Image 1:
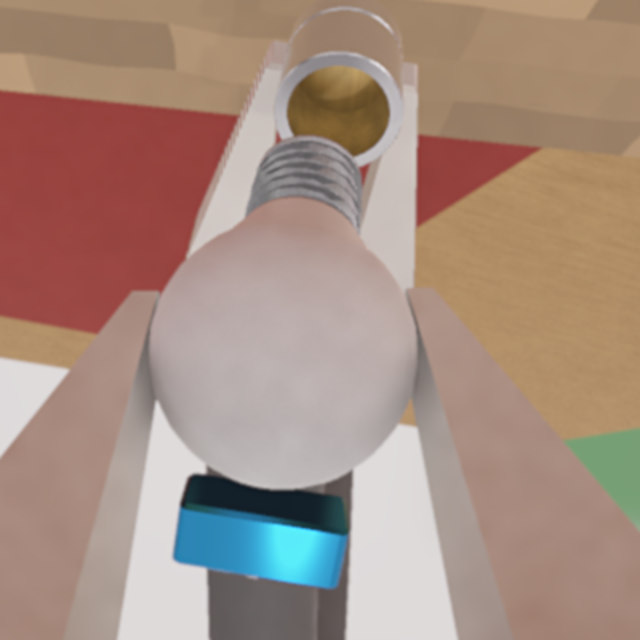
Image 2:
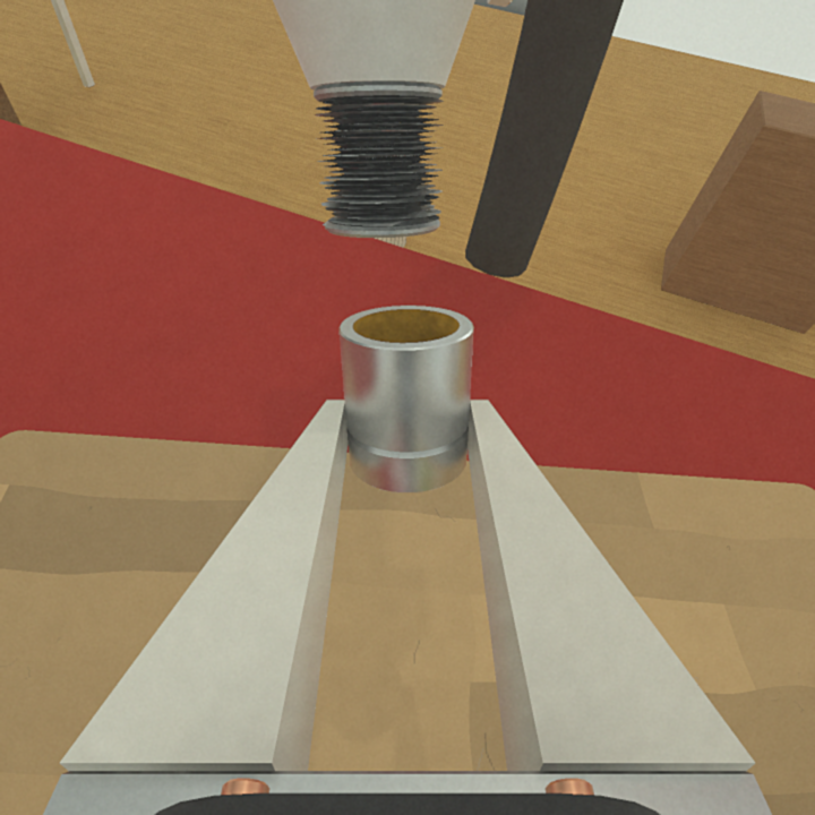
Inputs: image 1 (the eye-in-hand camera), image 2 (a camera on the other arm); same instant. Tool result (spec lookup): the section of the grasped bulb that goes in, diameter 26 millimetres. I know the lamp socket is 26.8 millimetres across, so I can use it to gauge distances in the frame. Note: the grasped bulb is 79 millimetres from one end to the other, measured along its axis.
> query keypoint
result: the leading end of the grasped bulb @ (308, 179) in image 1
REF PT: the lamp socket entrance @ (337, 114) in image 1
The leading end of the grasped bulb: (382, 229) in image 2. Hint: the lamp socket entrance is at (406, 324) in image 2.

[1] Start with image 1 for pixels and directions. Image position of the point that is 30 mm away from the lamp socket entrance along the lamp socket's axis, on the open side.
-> (330, 179)

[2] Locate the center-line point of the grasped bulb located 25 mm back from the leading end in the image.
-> (298, 245)

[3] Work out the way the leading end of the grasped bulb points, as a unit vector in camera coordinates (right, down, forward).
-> [0.12, -0.67, 0.73]

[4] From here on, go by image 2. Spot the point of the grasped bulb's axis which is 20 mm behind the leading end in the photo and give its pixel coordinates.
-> (379, 123)

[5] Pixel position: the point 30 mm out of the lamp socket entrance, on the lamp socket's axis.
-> (404, 194)

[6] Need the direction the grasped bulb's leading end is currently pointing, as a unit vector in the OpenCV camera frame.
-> [0.01, 0.88, 0.47]

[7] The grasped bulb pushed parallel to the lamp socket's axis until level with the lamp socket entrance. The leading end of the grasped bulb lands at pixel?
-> (386, 331)

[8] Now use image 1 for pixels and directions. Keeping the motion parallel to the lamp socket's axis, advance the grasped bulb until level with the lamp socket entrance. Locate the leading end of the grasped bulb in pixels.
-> (316, 129)

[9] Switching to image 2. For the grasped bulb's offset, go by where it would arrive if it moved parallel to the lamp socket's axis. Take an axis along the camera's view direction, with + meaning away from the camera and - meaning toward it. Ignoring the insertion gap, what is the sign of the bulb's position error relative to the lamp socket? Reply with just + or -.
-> -

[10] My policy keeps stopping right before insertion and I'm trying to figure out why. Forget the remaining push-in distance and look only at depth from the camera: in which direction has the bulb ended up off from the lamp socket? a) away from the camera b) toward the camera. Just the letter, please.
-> b
